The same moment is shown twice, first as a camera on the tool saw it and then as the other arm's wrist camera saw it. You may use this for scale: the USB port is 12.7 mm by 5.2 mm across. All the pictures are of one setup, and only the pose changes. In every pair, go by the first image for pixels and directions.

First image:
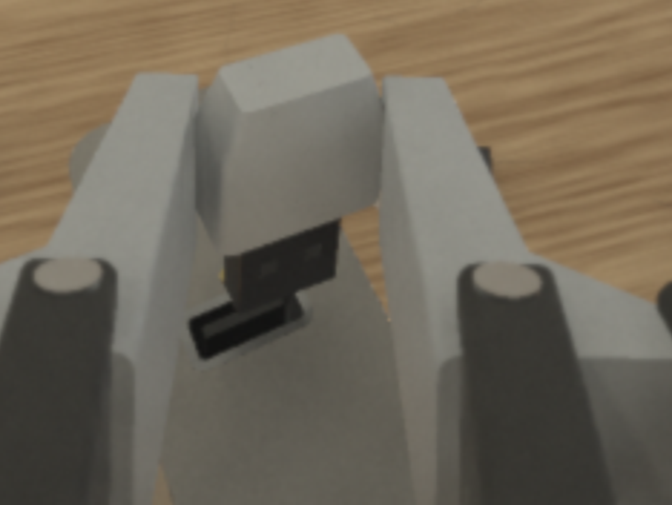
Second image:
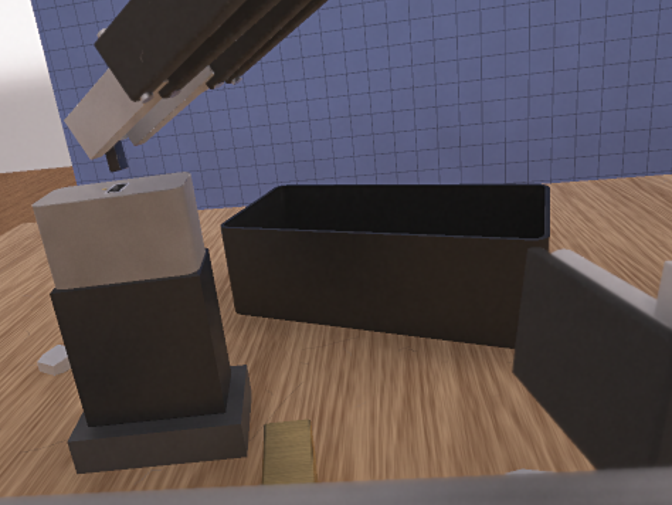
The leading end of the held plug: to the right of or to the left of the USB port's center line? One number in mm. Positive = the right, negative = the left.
4
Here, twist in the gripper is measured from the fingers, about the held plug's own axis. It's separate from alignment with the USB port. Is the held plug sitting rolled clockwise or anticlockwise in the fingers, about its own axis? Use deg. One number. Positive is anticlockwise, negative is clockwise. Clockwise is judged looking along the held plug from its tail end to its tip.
26
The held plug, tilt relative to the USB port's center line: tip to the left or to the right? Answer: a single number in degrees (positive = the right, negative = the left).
-5
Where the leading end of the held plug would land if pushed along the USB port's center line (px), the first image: (281, 315)

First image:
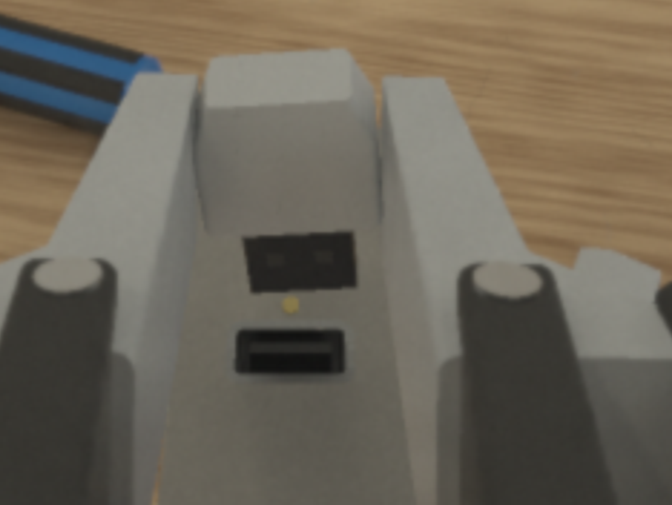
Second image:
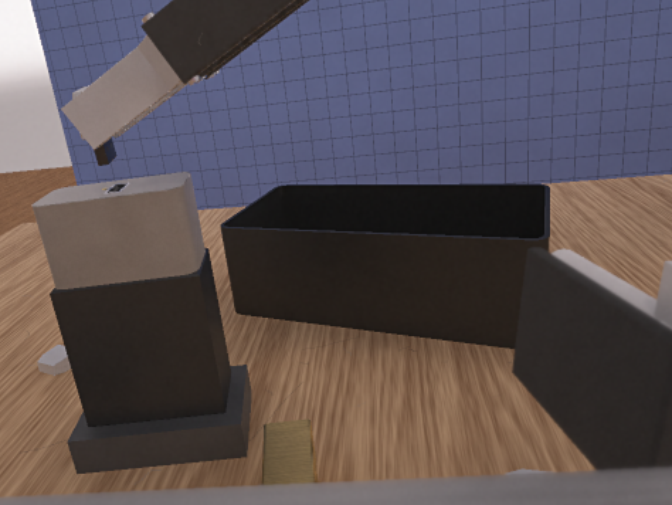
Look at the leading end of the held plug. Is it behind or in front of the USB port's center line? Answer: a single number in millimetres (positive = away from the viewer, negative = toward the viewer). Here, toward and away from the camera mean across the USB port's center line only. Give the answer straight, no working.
2
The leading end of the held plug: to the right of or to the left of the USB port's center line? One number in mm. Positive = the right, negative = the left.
2
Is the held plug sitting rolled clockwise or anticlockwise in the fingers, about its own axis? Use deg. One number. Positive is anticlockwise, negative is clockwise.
0
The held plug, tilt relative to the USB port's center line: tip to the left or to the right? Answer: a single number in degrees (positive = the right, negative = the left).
5
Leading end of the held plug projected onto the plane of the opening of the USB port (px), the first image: (304, 335)
